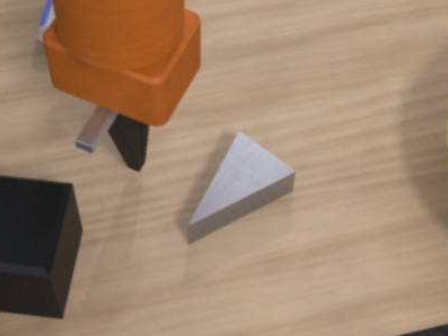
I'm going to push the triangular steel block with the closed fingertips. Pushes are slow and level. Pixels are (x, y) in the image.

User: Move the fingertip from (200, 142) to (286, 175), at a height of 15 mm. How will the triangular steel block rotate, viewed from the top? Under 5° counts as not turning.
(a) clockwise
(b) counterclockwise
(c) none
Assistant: a
